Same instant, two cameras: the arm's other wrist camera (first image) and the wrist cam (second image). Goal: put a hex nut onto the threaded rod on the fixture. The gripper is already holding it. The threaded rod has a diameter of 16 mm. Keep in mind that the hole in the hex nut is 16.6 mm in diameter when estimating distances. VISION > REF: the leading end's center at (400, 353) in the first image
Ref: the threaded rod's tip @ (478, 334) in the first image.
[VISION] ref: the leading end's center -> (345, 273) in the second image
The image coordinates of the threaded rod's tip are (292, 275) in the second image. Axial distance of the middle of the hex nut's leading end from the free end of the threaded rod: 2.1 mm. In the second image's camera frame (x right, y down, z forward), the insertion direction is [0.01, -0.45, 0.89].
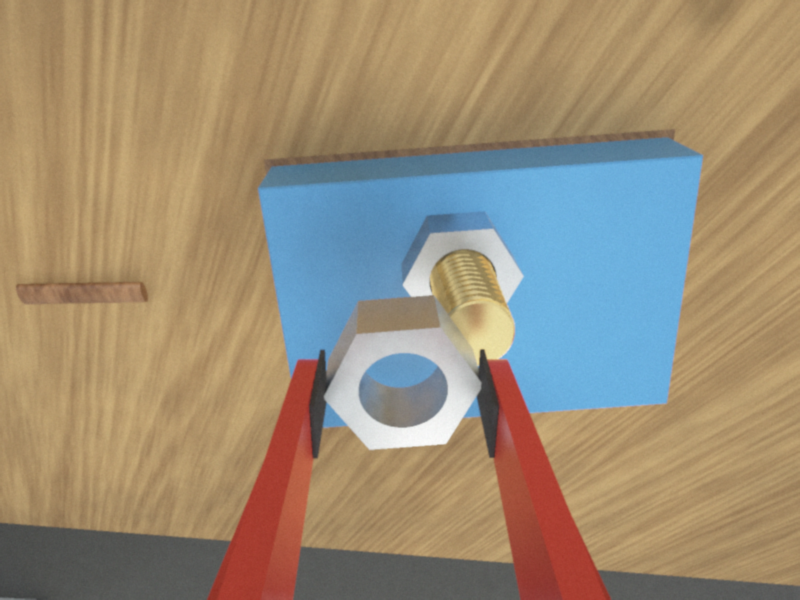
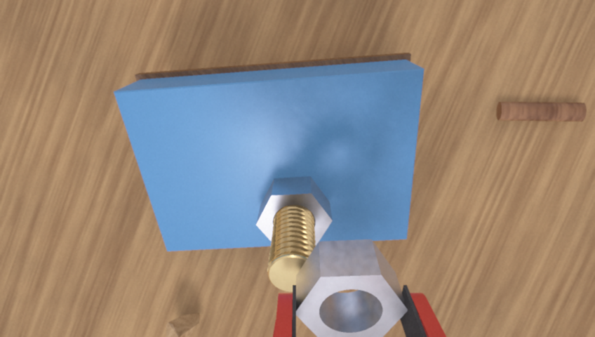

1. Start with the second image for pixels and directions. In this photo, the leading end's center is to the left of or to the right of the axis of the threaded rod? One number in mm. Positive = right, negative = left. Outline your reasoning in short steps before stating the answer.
Leading end at (345, 273), threaded rod at (292, 275)
Gap along the axis ≈ 2.1 mm
Pushed straight on, it lands at (344, 268)
Its miss has a component of 52.5 px right
Scale that way ≈ 3.24 px/mm
Offset = 52.5 / 3.24 = 16.2 mm
So: +16.2
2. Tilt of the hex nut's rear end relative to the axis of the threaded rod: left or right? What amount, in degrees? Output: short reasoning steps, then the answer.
Leading end at (345, 273)
10 mm back along its center line: (349, 300)
If it were straight, that would be at (349, 300)
The difference has a component of 0.5 px left
At about 3.69 px/mm, that's 0.5 / 3.69 = 0.1 mm
Its rear end leans asin(0.1 / 10) = 1° that way, so its leading end points right
So: 1° left
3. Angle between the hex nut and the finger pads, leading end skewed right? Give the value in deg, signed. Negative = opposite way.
+2
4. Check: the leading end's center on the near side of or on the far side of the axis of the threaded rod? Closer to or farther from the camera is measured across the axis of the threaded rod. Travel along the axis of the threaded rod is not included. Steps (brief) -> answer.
The second image: leading end at (345, 273), threaded rod at (292, 275)
The first image: leading end at (400, 353), threaded rod at (478, 334)
Let g be the gap along the axis, d the offset away from the second image's camera, and s the offset to the right in the second image
s ≈ 16.2 mm
In the second image it looks -1.1 mm out along the axis: 0.71 g + 0.7 d - 0.08 s = -1.1
In the first image it looks -0.4 mm out along the axis: 0.51 g - 0.84 d - 0.19 s = -0.4
Solving: g = 2.1 mm, d = -1.9 mm
So: near side
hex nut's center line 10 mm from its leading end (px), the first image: (402, 380)
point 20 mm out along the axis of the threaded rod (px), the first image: (493, 390)
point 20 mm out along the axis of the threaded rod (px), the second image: (290, 334)
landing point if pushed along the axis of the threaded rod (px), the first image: (400, 348)
